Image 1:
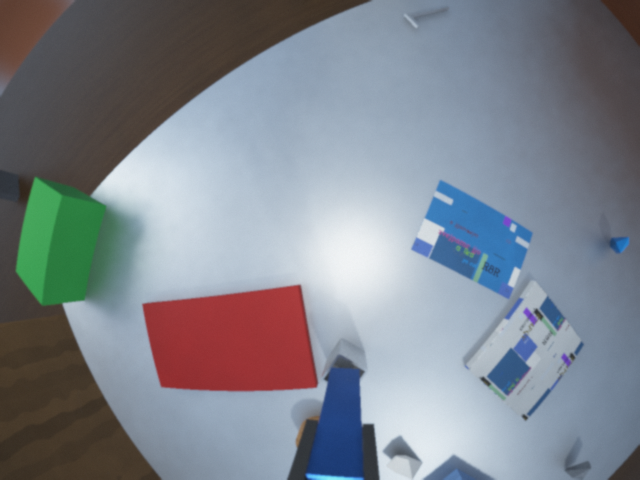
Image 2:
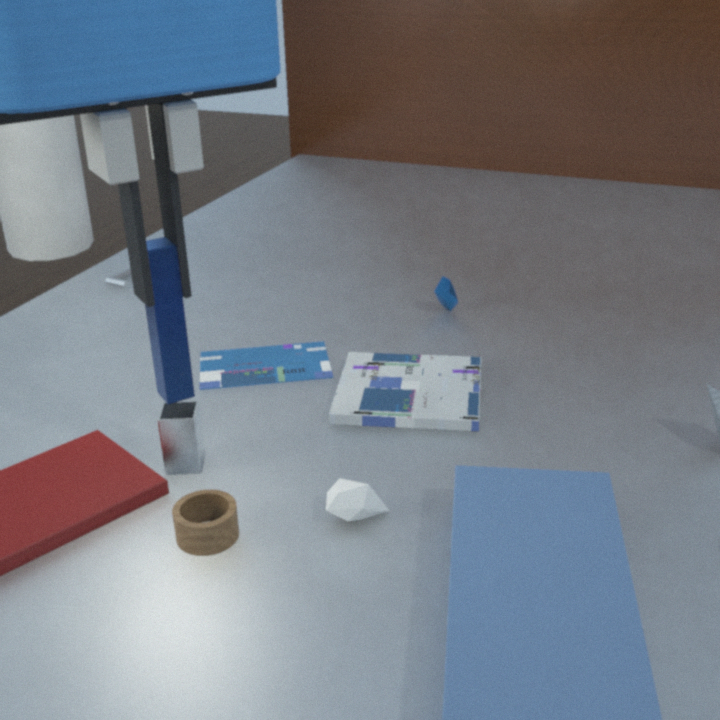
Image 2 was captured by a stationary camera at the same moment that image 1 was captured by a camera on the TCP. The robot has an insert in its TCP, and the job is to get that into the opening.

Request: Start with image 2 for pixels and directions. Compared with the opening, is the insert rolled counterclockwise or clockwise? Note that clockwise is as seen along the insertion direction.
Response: Counterclockwise
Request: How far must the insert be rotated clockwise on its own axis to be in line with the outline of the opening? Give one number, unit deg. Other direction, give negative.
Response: 28.9
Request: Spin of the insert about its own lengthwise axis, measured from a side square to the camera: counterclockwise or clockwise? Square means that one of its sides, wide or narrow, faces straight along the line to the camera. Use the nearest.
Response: Counterclockwise
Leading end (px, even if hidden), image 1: [344, 380]
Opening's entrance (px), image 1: [344, 375]
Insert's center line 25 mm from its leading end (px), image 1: [342, 401]
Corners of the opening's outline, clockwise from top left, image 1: [339, 356], [365, 371], [348, 393], [323, 379]
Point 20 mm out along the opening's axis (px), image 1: [342, 390]
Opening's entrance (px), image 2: [178, 410]
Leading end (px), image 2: [176, 395]
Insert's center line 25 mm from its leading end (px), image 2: [170, 353]
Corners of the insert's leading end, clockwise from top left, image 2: [159, 393], [183, 386], [193, 397], [168, 404]
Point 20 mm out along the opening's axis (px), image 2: [174, 377]
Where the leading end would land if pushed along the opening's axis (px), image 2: [178, 409]
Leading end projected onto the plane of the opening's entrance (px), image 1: [344, 374]
